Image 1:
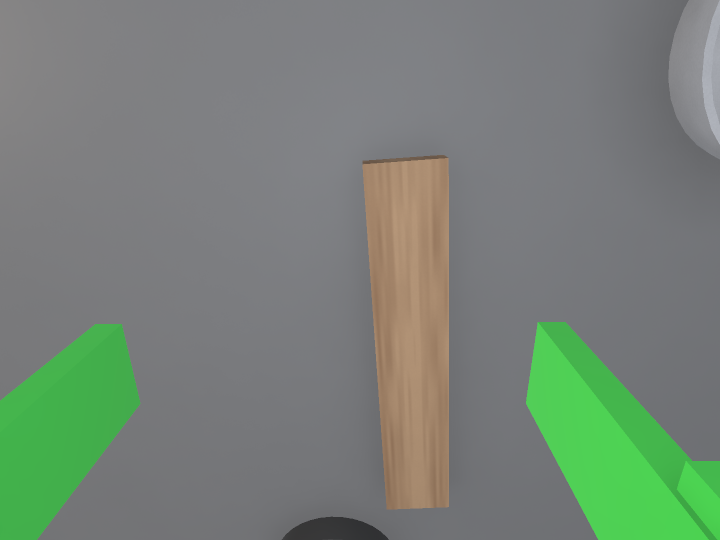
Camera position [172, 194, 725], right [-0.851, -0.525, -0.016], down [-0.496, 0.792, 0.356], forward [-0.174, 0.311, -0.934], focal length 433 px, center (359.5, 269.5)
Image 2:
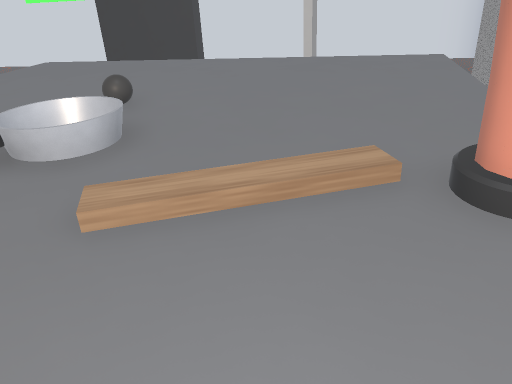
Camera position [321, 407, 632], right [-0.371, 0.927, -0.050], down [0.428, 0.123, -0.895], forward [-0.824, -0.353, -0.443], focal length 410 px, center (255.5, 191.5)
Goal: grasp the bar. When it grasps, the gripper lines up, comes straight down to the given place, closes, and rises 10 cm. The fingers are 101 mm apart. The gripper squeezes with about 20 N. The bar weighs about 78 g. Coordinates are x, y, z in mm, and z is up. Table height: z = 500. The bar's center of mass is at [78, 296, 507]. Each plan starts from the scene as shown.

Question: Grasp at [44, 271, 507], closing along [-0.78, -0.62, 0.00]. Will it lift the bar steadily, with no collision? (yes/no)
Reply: no

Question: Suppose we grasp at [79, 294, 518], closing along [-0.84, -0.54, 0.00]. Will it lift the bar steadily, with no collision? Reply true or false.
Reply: false

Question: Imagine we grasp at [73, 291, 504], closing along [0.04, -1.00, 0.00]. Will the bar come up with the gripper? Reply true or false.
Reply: false

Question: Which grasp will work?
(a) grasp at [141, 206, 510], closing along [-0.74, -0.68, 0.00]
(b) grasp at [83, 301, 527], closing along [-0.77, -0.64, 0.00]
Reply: (a)

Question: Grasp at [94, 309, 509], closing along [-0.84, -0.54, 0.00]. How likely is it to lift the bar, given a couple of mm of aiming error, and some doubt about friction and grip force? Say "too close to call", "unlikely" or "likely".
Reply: likely

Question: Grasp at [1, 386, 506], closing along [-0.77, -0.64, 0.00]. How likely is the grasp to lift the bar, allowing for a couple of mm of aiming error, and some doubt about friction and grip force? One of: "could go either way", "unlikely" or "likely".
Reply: could go either way
